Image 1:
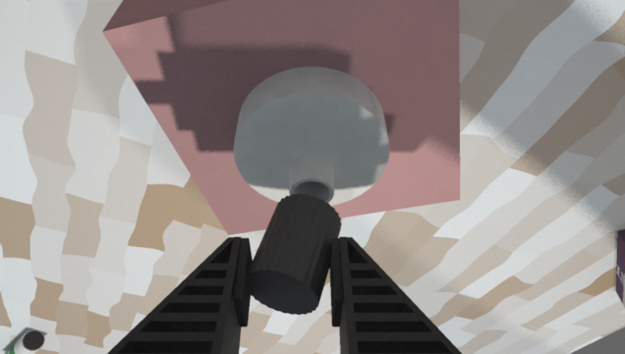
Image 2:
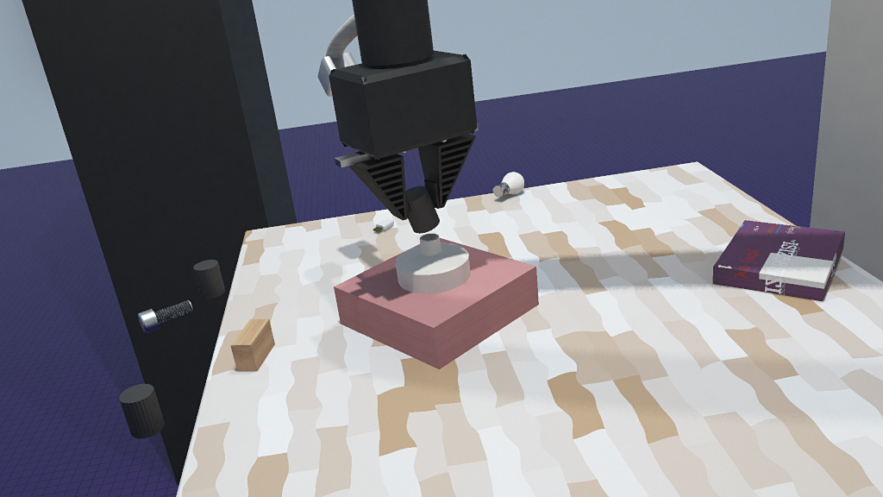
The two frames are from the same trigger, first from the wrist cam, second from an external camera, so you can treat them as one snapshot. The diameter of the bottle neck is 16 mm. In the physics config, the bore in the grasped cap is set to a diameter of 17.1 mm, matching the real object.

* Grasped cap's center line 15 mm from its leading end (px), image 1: [295, 253]
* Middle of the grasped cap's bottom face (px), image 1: [308, 217]
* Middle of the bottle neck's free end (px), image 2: [429, 237]
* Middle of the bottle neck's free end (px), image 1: [311, 193]
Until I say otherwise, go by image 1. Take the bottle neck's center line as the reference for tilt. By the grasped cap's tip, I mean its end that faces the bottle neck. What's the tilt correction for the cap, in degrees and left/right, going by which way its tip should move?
16° left
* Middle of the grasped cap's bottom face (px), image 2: [426, 225]
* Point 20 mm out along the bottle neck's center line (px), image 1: [312, 240]
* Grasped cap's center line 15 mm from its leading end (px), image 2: [419, 209]
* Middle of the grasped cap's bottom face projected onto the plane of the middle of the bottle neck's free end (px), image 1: [308, 193]
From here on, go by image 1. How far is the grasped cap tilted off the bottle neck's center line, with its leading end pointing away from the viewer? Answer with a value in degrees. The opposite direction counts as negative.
1
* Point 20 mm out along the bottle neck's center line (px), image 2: [426, 214]
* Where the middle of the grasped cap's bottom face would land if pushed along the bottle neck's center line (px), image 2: [428, 237]
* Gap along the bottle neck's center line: 11 mm
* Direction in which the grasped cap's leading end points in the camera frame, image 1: [0.27, -0.68, 0.68]
